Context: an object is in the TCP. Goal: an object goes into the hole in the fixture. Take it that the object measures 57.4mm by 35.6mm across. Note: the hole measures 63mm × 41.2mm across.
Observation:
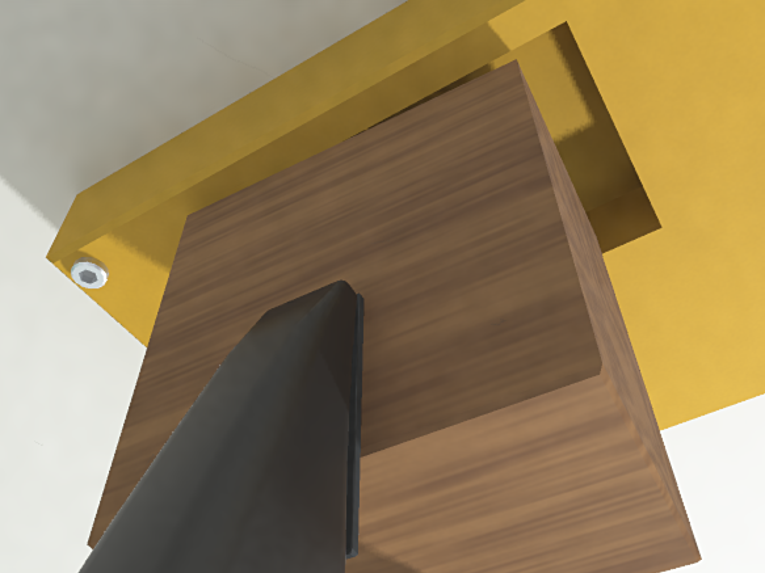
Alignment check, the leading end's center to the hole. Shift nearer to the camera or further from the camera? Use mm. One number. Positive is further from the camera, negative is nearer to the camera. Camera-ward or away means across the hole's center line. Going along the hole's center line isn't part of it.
-0.1

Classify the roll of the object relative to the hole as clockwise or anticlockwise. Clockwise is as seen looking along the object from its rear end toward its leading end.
clockwise

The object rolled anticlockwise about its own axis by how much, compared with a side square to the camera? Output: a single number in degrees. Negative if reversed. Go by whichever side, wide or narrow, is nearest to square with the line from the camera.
27

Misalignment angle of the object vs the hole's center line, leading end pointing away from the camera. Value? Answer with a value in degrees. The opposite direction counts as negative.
0

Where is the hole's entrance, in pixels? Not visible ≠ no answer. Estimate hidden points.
[438, 221]

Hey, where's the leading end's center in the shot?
[395, 224]

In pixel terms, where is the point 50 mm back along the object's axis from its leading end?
[400, 468]

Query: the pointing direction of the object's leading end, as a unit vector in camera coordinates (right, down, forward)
[-0.02, -0.66, 0.75]

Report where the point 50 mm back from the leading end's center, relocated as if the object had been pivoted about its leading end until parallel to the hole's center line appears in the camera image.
[400, 468]
